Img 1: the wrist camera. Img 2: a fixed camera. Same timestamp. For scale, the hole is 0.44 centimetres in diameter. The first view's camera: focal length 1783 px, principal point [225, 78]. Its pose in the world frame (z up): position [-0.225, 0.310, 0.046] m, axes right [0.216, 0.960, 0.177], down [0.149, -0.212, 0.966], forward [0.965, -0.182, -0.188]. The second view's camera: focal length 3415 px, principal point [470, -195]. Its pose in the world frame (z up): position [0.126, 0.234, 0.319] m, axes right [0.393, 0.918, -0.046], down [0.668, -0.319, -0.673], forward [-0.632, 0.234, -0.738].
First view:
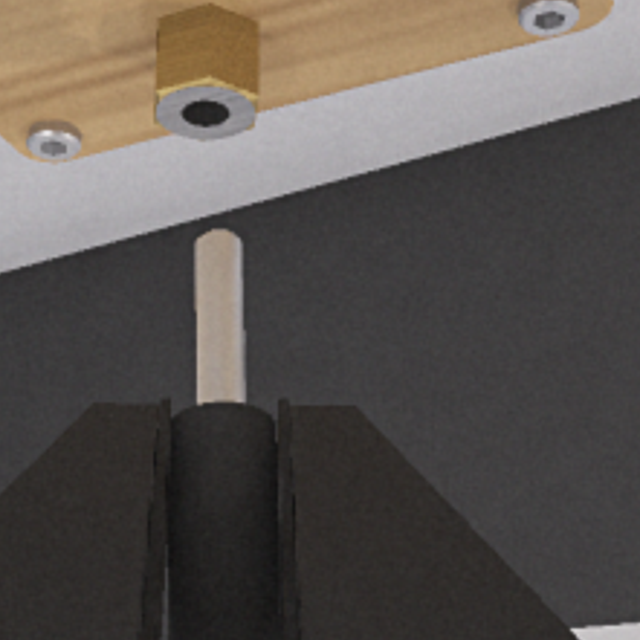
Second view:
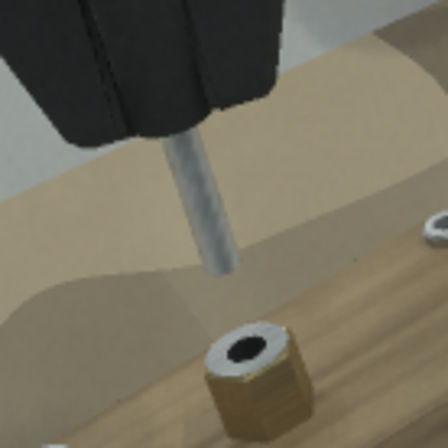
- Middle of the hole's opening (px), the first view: [205, 113]
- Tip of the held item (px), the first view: [218, 238]
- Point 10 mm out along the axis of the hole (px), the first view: [203, 210]
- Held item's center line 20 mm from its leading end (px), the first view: [222, 449]
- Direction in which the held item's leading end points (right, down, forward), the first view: [-0.02, -0.79, 0.62]
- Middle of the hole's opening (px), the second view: [246, 349]
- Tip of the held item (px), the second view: [224, 269]
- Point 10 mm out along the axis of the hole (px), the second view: [216, 272]
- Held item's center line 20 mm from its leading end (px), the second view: [167, 99]
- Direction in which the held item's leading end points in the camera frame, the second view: [0.26, 0.90, 0.36]
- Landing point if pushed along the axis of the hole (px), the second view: [258, 358]
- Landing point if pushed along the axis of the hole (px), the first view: [220, 127]
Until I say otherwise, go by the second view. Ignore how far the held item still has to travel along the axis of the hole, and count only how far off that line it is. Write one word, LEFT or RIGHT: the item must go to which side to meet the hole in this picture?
LEFT
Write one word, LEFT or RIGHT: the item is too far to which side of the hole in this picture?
RIGHT
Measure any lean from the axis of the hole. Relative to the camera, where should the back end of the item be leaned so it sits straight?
Toward the camera
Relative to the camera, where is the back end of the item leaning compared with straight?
Away from the camera
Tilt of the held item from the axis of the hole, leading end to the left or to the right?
Left
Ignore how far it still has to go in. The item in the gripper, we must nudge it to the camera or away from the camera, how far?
Away from the camera, 2 mm.
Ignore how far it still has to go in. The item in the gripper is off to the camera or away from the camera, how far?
To the camera, 2 mm.
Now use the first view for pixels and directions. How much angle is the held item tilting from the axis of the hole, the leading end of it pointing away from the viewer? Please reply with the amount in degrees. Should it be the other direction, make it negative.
4
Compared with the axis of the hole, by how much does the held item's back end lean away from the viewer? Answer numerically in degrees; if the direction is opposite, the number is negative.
-4
